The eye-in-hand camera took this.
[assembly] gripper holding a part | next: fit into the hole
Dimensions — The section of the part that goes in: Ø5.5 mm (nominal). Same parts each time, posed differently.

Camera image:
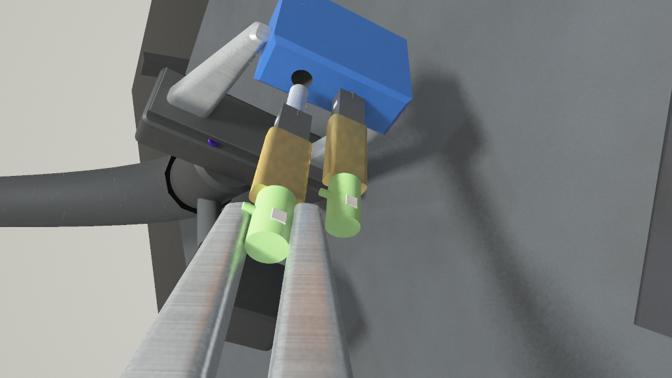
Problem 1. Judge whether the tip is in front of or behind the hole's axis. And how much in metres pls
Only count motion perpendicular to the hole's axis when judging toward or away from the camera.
0.0021 m behind

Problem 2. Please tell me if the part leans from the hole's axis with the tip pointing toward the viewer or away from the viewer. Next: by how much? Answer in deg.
9.5° away

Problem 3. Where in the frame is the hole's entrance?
(301, 79)

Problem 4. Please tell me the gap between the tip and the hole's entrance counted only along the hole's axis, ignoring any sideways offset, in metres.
0.0031

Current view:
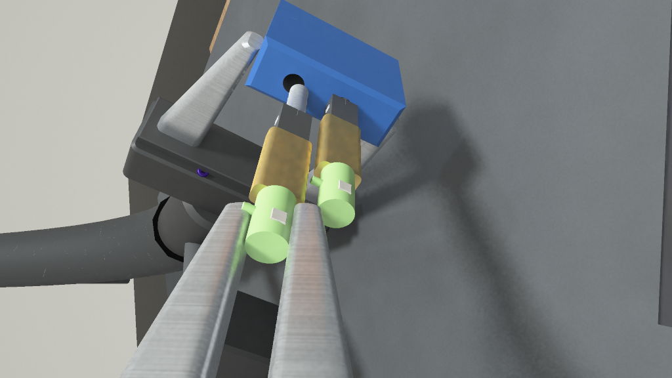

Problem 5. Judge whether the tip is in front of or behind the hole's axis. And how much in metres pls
0.0017 m behind

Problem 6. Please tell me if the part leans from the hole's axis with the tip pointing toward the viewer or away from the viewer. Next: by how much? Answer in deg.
0.0°

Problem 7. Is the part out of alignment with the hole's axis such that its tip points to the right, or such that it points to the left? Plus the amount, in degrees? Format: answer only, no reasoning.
0.0°

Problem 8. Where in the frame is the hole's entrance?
(293, 84)

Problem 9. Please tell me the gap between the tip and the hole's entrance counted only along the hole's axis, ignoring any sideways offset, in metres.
0.0001

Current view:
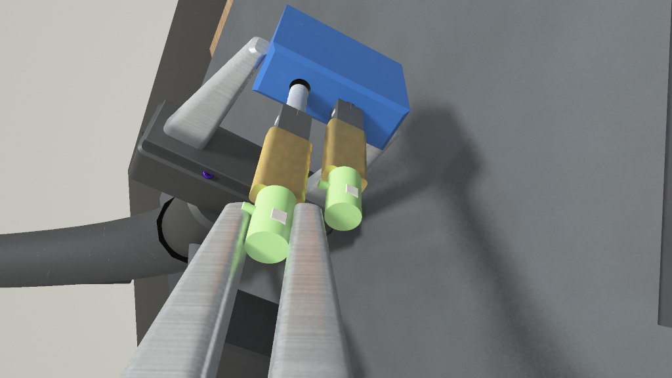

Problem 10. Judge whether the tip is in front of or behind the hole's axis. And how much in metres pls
0.0000 m

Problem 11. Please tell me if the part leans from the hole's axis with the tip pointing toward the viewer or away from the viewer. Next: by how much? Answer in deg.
0.0°

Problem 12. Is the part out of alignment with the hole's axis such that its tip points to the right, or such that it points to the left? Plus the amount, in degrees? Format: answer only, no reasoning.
0.0°

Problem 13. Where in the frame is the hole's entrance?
(299, 88)

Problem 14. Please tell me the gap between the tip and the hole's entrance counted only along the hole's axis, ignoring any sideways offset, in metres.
0.0017

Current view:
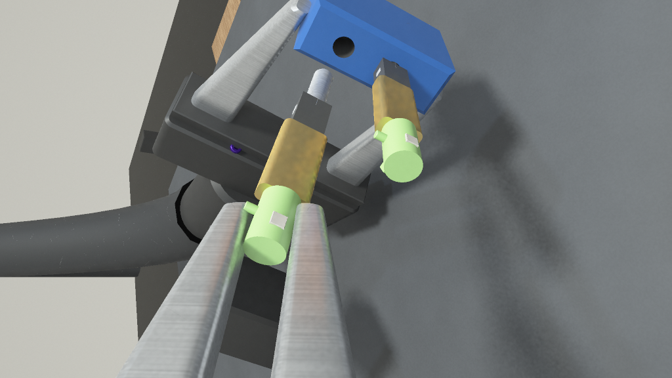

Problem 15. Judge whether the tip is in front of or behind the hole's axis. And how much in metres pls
0.0063 m behind

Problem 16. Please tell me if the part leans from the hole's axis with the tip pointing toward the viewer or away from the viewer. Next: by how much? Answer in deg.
6.2° toward

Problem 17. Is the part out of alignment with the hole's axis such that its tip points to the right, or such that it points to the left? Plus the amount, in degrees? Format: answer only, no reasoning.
6.5° right

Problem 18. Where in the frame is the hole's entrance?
(343, 47)

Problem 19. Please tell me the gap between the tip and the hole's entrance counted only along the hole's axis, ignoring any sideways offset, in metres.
0.0064
